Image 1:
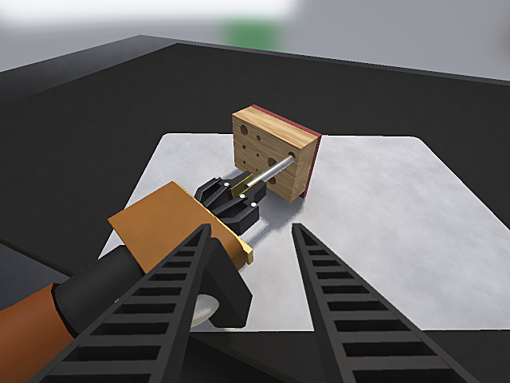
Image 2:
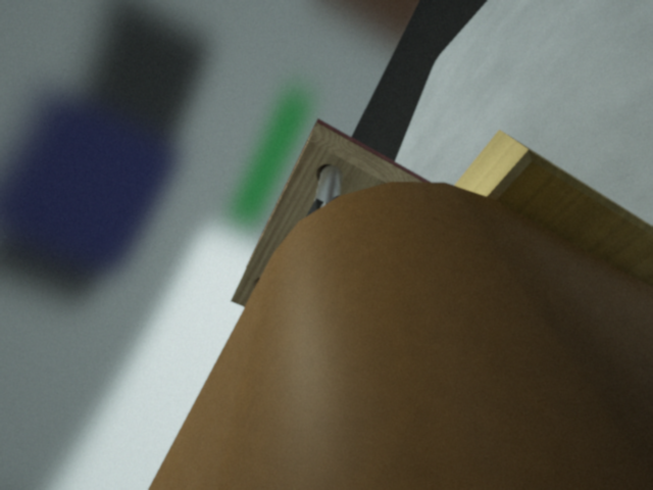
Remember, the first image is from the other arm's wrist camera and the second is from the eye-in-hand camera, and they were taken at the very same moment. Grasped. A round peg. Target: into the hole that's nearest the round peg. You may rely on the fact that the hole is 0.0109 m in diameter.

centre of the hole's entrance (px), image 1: (291, 155)
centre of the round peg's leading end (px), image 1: (290, 158)
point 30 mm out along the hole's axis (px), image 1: (275, 166)
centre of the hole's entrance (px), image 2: (327, 174)
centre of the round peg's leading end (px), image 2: (331, 176)
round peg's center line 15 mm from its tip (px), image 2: (329, 188)
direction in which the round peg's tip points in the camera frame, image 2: [0.08, -0.54, 0.84]
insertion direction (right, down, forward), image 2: [0.08, -0.54, 0.84]
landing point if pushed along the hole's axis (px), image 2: (332, 173)
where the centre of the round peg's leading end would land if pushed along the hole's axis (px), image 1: (292, 157)

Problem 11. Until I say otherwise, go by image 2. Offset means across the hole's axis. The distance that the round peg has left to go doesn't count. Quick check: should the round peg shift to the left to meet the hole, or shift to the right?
It should shift to the left.

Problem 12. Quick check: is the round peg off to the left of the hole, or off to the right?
It's off to the right.

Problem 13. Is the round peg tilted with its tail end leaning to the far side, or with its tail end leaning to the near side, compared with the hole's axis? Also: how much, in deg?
0°

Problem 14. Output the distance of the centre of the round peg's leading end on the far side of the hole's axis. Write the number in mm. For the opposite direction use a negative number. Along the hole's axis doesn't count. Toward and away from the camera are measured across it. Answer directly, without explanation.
-1

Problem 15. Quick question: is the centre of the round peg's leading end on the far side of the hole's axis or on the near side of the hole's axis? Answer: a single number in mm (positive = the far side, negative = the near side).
-1
